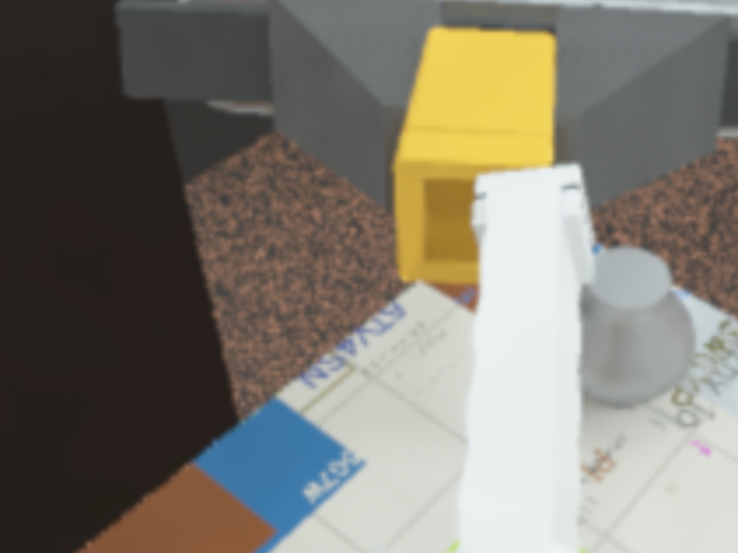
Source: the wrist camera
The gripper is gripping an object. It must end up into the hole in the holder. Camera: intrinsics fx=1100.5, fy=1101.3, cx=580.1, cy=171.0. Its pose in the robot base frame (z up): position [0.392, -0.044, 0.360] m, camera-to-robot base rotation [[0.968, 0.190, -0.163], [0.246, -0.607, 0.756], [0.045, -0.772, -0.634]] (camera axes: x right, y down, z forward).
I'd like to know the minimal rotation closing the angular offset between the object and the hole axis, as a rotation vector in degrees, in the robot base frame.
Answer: [-11, -3, 0]
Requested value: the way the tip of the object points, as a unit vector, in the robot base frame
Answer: [-0.25, 0.97, 0.08]
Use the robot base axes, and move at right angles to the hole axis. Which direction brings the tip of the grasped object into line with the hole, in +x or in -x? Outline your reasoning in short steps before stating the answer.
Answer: Move right ≈ -7.9 mm, along [0.97, 0.24, -0.07]
Move away from the camera ≈ 5.6 mm, along [-0.04, -0.14, -0.99]
x: -7.9 × 0.97 + 5.6 × -0.04 = -7.9 mm
So: -x
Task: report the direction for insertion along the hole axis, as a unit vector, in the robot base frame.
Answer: [-0.24, 0.96, -0.12]
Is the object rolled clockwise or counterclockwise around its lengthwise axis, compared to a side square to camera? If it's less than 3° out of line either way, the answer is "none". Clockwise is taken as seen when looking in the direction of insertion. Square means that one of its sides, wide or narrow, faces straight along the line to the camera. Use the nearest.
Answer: Counterclockwise
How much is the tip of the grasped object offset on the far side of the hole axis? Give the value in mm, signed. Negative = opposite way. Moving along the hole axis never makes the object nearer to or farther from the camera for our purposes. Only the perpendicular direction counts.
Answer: -5.6
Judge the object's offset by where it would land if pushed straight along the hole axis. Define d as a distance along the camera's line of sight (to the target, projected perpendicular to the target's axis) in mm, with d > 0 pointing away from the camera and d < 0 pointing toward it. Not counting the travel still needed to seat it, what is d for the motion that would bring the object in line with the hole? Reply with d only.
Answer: 5.6
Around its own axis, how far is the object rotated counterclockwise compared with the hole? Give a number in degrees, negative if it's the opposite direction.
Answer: 12
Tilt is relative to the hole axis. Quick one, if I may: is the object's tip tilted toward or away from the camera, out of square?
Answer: Toward
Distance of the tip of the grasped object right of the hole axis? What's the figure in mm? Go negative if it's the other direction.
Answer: 7.9
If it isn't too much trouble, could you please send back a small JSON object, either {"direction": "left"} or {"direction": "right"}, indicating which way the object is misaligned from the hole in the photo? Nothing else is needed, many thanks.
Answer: {"direction": "right"}
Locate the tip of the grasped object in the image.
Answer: (536, 203)
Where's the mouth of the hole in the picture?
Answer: (472, 225)
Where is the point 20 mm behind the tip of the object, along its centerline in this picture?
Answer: (531, 331)
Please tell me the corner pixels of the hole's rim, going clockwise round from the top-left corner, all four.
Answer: (421, 181), (523, 186), (520, 267), (423, 263)
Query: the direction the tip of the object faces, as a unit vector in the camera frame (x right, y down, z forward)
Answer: [0.00, -0.69, 0.72]
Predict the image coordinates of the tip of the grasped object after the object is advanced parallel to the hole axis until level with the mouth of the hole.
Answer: (537, 195)
